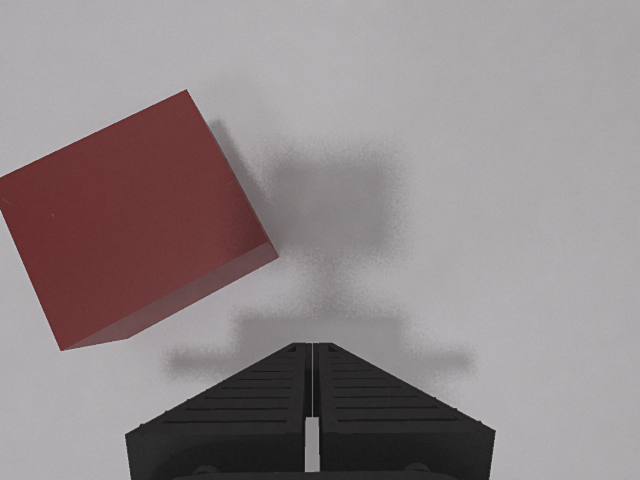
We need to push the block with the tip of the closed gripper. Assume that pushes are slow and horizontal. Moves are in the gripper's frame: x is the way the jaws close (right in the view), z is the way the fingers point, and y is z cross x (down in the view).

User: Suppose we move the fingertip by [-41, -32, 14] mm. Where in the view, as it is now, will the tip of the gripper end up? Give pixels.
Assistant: [187, 255]

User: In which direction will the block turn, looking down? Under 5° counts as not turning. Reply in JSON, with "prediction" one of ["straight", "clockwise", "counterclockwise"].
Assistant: {"prediction": "straight"}
